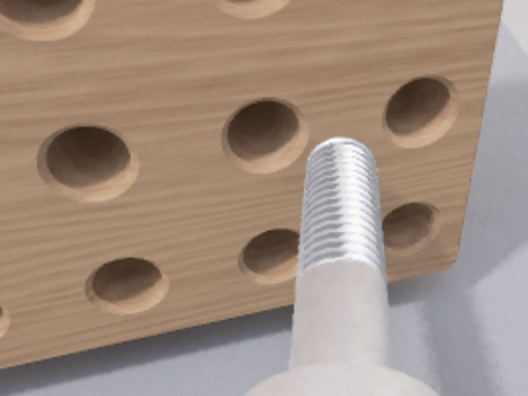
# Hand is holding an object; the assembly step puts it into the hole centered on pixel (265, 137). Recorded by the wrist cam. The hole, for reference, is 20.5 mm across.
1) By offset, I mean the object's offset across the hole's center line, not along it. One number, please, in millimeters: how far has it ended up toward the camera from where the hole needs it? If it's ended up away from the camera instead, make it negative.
-13.1 mm
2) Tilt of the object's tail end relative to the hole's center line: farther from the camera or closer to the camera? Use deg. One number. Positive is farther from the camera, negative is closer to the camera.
-10
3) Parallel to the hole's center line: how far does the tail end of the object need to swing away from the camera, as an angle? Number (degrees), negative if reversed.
10
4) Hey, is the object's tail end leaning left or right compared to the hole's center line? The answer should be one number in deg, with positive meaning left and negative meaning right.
14
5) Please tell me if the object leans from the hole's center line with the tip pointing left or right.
right
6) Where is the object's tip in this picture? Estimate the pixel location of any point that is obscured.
(341, 166)
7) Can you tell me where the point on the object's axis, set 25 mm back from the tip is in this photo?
(341, 220)
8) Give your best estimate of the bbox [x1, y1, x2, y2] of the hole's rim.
[228, 104, 301, 167]
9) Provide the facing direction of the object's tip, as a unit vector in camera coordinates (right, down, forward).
[-0.01, -0.58, 0.81]
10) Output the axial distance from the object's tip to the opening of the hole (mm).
8.8
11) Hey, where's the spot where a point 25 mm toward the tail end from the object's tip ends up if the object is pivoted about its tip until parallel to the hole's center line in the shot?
(370, 223)
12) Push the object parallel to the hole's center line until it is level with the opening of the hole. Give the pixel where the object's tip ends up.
(332, 149)
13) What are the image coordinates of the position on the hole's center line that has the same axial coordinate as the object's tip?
(272, 155)
